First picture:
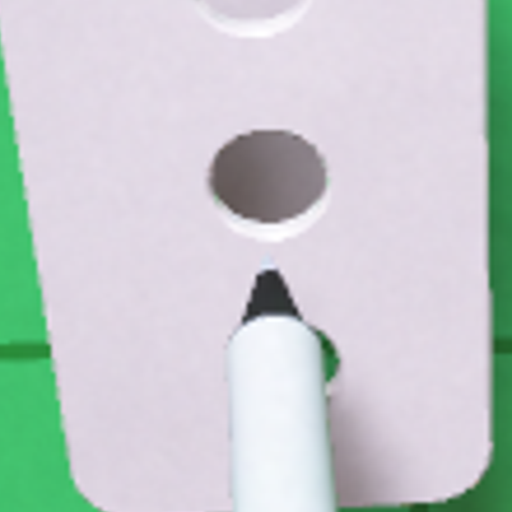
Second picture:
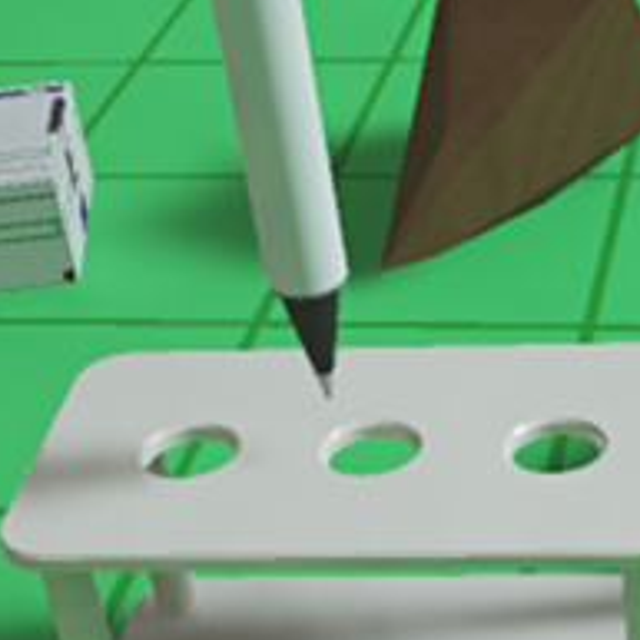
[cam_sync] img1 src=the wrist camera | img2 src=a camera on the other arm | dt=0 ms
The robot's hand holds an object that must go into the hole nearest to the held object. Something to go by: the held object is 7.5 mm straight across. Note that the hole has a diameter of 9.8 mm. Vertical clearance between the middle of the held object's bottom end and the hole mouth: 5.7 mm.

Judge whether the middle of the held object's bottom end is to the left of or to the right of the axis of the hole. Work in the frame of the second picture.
Left

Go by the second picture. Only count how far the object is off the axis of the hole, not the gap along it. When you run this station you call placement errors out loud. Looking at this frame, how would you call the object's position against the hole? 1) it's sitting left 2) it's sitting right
1

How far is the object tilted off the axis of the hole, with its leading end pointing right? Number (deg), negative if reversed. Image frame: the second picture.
1

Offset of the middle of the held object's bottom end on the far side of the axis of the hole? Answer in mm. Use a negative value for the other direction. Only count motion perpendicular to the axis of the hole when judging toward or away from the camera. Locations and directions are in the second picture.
1

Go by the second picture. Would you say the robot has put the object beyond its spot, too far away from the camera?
Yes

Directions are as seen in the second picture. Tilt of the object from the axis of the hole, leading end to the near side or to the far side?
Far side

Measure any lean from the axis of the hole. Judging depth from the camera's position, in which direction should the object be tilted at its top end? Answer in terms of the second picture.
Away from the camera's position
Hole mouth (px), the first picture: (268, 185)
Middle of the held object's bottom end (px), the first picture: (267, 258)
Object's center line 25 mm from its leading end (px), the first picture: (280, 445)
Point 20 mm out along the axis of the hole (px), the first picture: (269, 321)
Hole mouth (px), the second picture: (370, 447)
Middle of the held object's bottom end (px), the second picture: (329, 398)
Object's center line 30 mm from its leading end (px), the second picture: (276, 115)
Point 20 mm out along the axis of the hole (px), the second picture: (343, 269)
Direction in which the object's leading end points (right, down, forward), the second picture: [0.08, 0.75, 0.66]
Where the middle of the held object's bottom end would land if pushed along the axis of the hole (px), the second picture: (337, 446)
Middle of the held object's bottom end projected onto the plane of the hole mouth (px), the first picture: (267, 221)

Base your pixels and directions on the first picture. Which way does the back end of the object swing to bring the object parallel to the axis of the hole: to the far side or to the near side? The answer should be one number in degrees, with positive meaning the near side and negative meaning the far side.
0

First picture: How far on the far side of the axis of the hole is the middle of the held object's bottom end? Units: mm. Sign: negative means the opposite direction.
4

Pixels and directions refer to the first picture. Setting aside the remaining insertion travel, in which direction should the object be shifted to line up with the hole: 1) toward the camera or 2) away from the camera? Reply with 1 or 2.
1
